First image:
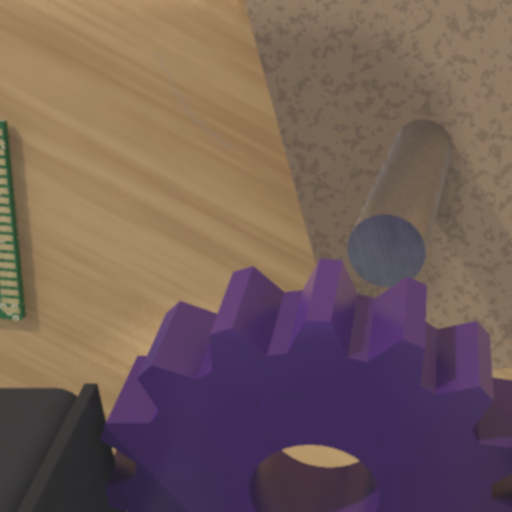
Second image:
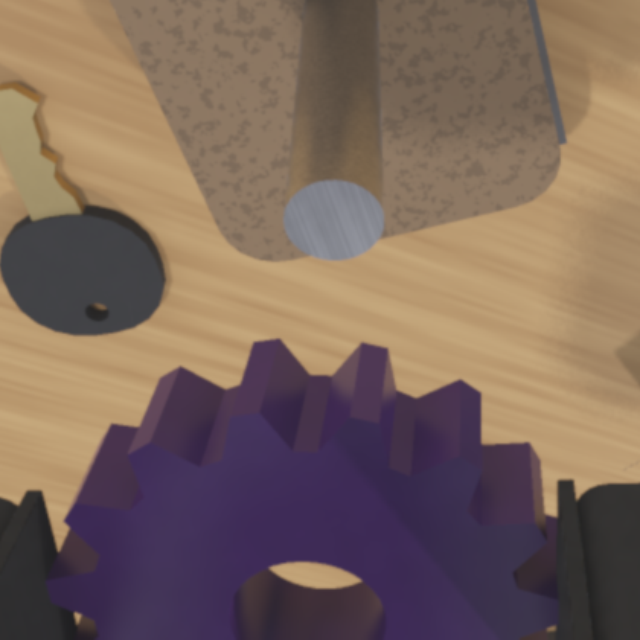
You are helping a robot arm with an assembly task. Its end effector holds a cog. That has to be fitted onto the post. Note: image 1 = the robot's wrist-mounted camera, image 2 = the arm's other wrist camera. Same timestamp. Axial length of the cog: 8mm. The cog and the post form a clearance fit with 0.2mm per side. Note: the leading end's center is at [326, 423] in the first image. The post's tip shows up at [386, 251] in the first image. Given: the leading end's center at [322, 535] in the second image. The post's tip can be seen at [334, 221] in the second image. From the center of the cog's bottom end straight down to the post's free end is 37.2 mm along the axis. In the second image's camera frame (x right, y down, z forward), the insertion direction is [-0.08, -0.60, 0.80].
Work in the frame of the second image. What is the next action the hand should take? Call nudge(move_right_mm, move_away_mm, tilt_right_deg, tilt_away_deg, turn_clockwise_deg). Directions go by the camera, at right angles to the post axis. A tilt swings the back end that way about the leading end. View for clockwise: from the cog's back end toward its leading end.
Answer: nudge(0.1, 0.0, 5, 9, 0)
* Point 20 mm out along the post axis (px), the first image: [359, 327]
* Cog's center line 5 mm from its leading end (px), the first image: [319, 466]
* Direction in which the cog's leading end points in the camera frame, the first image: [0.00, -0.46, 0.89]
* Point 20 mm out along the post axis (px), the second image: [329, 365]
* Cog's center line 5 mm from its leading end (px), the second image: [313, 588]
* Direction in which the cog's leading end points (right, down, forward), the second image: [0.00, -0.46, 0.89]
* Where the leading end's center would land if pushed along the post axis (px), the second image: [333, 221]
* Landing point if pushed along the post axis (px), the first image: [387, 251]
